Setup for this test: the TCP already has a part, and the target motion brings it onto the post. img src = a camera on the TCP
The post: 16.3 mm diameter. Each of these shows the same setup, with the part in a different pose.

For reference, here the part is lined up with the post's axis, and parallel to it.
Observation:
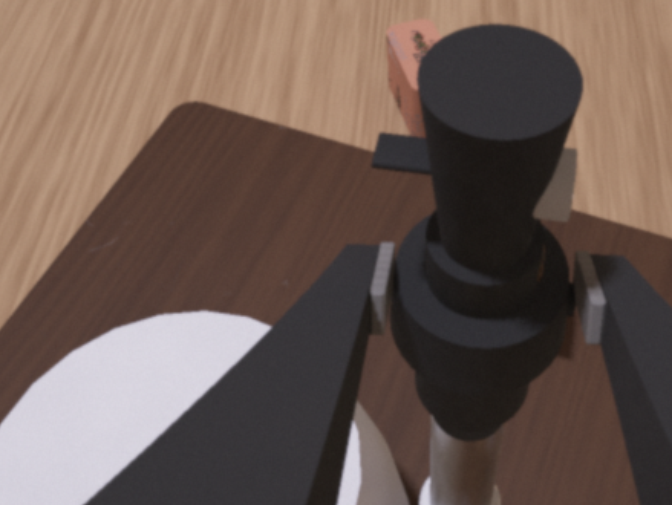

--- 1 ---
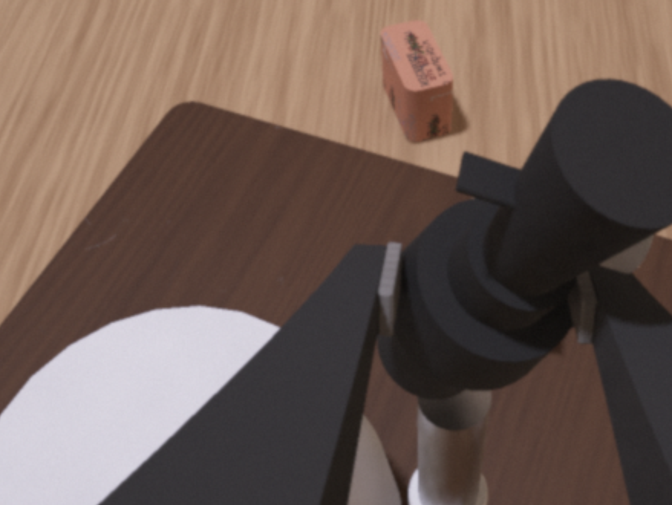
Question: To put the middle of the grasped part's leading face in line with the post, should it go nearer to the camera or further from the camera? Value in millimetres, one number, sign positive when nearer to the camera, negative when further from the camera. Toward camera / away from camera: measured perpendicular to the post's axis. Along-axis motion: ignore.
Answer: +2.3
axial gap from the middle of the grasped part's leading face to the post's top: 18.4 mm
